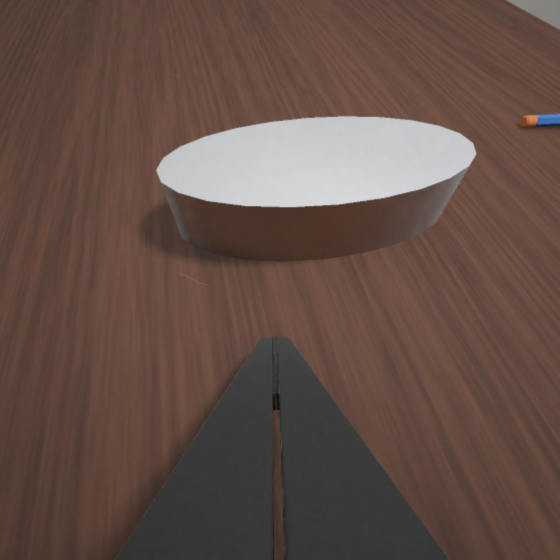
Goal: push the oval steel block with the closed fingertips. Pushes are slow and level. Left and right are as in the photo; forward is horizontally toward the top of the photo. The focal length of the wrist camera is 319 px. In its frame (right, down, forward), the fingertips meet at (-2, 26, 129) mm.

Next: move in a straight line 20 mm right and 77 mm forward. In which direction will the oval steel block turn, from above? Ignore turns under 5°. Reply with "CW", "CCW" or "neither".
neither

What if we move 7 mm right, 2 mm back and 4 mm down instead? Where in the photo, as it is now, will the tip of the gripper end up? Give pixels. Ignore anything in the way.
(292, 352)

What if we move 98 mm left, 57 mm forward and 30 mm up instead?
(42, 187)
